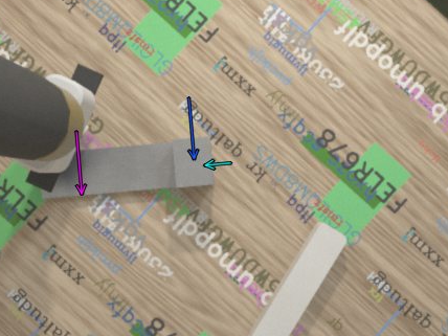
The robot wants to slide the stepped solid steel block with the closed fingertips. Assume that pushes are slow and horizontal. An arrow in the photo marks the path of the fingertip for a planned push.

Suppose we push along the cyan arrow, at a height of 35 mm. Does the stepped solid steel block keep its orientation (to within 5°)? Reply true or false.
true

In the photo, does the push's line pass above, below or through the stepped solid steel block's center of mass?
Through it

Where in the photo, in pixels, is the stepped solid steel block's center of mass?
(154, 166)

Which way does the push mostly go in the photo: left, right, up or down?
left

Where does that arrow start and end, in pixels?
From (230, 163) to (205, 165)
